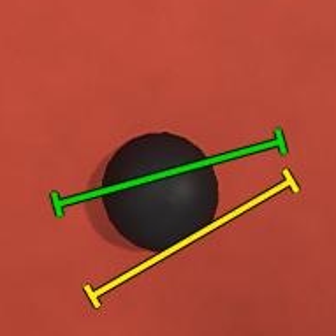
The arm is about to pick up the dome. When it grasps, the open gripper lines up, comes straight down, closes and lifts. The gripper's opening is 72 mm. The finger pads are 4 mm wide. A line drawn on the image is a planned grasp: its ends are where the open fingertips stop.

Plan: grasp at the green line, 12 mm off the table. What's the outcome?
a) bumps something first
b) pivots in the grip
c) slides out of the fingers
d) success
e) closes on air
c
